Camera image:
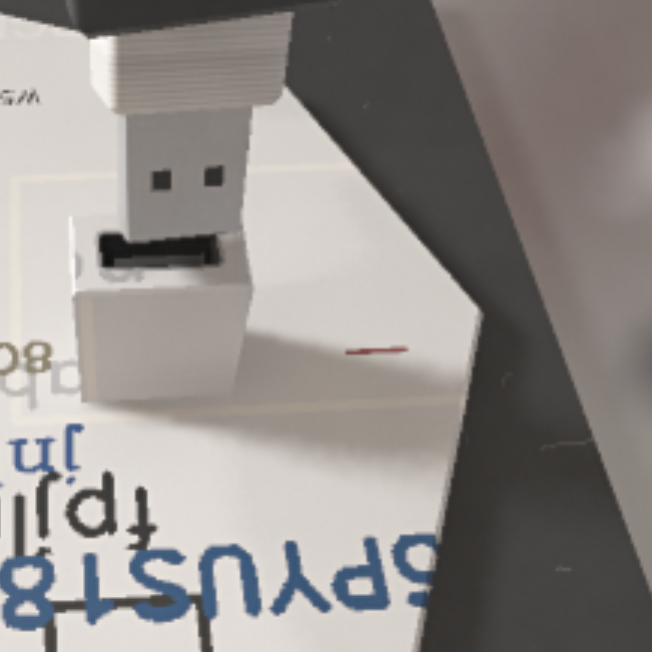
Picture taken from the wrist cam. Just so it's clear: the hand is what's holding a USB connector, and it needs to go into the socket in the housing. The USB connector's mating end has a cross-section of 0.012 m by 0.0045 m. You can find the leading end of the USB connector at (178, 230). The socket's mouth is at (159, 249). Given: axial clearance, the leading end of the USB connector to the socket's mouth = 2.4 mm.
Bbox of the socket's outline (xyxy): [98, 228, 221, 269]
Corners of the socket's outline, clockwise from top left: (98, 233), (215, 228), (221, 264), (101, 269)
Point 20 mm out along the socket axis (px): (170, 57)
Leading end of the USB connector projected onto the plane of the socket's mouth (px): (177, 248)
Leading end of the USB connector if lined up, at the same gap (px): (160, 230)
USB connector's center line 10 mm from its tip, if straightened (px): (186, 141)

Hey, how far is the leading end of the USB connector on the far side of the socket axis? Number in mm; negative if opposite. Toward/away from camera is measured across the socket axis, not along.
0.3

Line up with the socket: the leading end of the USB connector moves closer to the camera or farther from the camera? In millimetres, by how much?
0.3 mm closer

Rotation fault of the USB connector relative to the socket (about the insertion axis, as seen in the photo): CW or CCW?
CCW

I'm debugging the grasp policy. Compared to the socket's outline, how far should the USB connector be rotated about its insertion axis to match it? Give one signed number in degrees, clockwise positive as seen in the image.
9°

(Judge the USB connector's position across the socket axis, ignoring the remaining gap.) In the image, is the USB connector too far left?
No

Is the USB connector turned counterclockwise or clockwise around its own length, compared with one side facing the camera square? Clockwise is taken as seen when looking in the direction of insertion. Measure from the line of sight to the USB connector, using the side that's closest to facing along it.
Counterclockwise

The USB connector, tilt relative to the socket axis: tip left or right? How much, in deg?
2 deg right

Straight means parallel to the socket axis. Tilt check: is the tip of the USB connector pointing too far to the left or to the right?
right

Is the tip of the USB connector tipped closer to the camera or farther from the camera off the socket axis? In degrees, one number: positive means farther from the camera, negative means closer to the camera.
-21

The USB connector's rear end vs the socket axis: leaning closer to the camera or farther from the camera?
Farther
